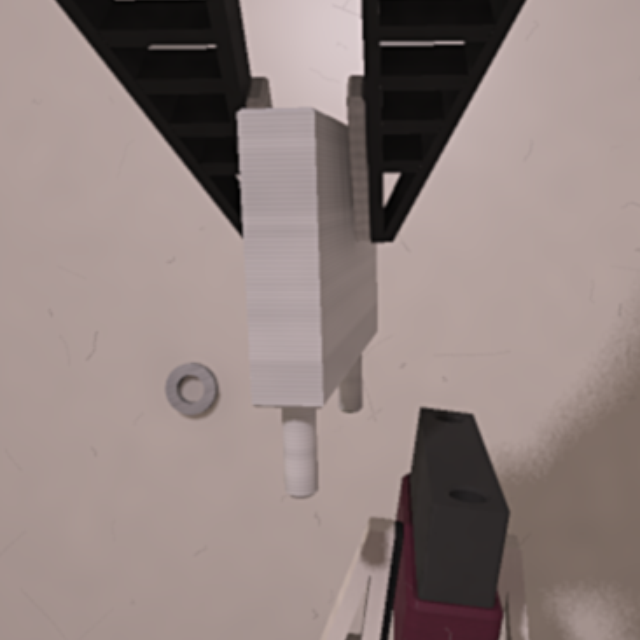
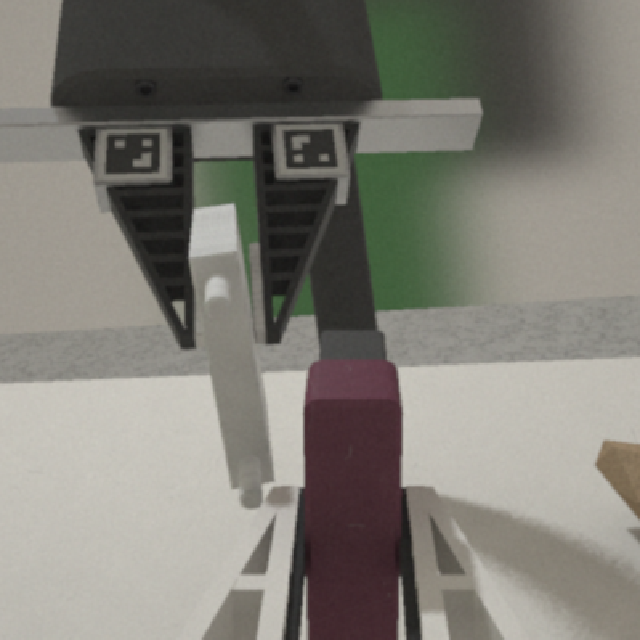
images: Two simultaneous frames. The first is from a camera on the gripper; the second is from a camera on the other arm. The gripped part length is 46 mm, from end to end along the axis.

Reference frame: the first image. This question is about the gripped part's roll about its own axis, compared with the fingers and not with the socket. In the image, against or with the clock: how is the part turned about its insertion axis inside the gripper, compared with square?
with the clock
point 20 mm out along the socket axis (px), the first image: (475, 329)
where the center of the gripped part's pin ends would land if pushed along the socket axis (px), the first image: (329, 452)
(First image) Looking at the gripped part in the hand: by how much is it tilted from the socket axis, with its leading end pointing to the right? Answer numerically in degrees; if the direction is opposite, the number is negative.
+8
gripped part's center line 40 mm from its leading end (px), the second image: (232, 319)
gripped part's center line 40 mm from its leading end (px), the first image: (322, 171)
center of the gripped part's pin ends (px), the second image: (235, 409)
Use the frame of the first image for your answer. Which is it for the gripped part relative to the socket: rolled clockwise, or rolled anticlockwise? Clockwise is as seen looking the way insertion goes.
clockwise
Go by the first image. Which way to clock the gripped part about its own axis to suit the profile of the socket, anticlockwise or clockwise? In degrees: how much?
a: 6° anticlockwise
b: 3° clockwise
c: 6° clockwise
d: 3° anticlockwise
a
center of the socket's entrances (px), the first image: (456, 450)
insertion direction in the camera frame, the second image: [0.00, 0.30, -0.95]
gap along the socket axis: 1.1 mm
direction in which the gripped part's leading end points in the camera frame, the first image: [0.01, 0.98, 0.20]
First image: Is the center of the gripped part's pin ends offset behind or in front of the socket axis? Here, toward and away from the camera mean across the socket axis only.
in front
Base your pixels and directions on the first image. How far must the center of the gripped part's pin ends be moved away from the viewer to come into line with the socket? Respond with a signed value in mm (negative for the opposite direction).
+9.8
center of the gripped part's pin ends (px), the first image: (330, 445)
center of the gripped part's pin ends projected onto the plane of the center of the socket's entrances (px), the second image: (234, 412)
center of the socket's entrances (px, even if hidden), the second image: (352, 458)
